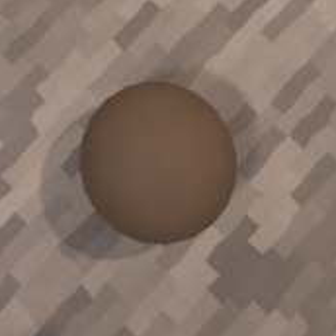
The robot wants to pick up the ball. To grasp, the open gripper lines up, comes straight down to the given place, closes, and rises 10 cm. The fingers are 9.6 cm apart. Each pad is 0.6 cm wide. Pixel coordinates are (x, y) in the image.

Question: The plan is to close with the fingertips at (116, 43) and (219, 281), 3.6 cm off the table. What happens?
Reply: It's held firmly, and lifts cleanly.
